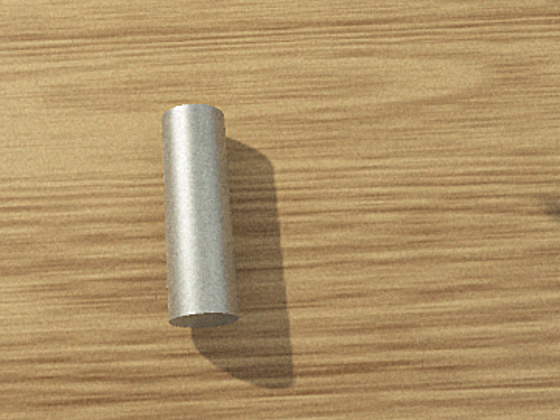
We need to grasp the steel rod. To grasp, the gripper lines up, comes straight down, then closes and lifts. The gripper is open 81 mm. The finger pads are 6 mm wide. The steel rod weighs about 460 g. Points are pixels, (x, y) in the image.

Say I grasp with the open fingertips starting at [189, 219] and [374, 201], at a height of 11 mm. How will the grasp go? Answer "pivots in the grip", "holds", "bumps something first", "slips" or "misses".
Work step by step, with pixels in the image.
Way in: a finger hits the steel rod at [188, 213].
Answer: bumps something first
